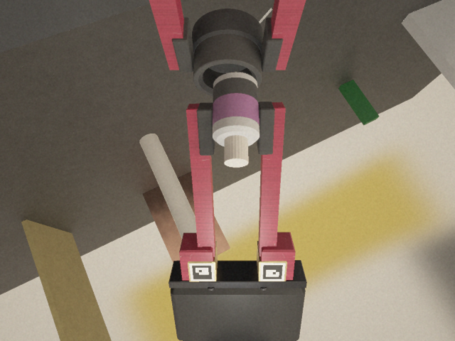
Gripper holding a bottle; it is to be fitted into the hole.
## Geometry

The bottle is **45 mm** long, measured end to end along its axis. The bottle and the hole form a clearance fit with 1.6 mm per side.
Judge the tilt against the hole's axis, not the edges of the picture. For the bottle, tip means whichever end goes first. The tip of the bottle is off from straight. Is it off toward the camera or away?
away

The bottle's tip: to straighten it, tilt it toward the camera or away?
Toward, by 3°.

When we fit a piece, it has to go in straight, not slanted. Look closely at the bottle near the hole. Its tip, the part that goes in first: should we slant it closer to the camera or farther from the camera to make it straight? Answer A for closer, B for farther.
A

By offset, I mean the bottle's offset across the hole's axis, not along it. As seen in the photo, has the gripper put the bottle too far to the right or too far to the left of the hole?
It has put it too far to the right.

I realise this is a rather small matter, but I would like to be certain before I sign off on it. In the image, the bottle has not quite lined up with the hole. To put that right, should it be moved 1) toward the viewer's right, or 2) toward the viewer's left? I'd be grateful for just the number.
2
